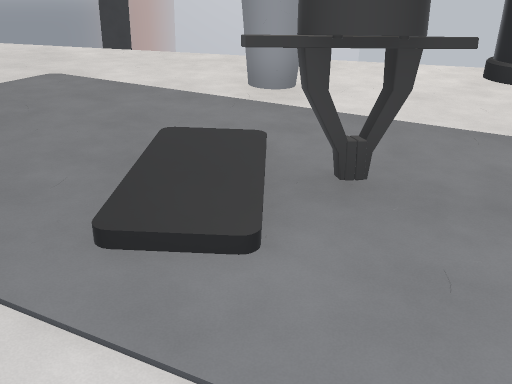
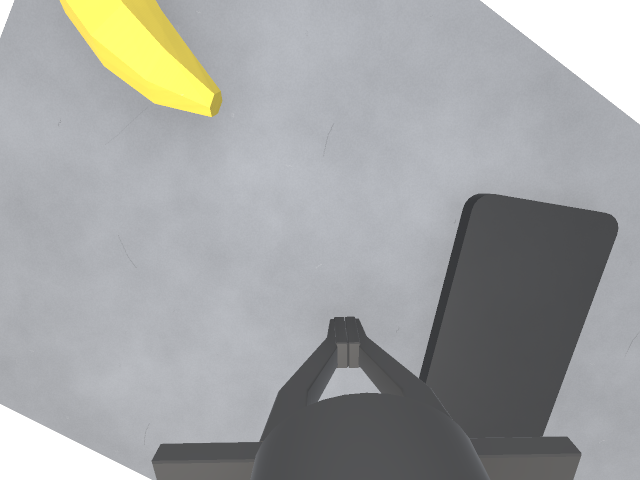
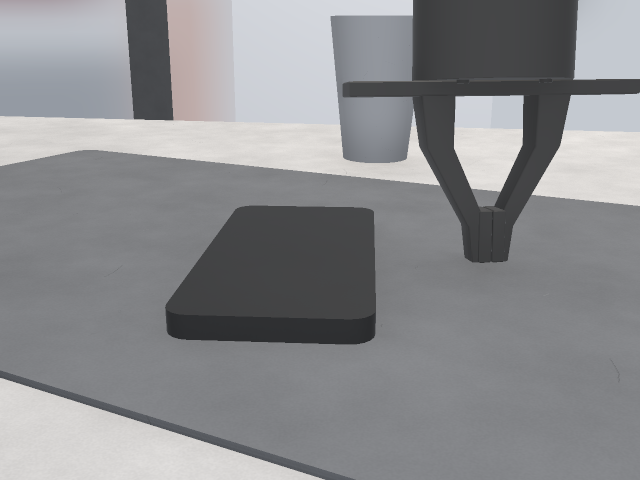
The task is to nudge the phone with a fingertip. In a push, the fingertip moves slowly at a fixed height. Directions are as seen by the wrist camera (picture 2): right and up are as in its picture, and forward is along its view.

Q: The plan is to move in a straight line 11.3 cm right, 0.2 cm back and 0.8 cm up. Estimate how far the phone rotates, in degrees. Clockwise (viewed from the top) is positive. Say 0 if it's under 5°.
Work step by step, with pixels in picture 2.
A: The push goes from (344, 327) to (558, 314).
In picture 2, it goes mostly right.
The center of mass is at (500, 341).
The push's line passes above the center of mass.
Pushing right, above the center of mass, turns it clockwise.
Answer: 34
